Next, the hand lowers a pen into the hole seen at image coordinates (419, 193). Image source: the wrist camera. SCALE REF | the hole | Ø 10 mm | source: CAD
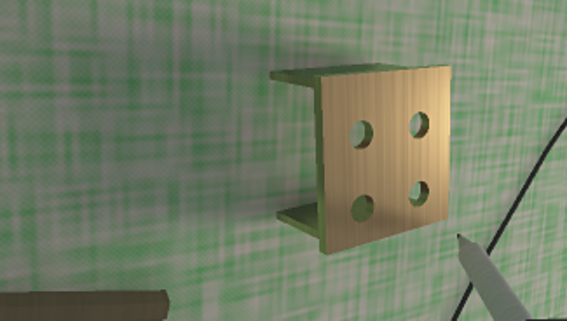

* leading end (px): (458, 234)
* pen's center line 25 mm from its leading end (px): (473, 257)
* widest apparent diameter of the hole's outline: 27 px
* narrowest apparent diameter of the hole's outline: 19 px
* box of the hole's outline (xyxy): [409, 180, 428, 206]
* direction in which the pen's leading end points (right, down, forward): [-0.19, -0.21, 0.96]
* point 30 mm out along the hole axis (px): (476, 213)
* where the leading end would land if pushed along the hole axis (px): (443, 229)
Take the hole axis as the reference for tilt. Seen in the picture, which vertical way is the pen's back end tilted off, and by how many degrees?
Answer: Down, 12°
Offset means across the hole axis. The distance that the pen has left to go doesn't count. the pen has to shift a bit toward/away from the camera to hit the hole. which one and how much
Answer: toward, 19.3 mm
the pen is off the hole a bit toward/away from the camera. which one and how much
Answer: away, 19.3 mm
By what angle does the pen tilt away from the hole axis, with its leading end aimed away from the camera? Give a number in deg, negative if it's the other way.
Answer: 31
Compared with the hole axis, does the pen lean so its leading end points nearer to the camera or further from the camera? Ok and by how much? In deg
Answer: 31 degrees further
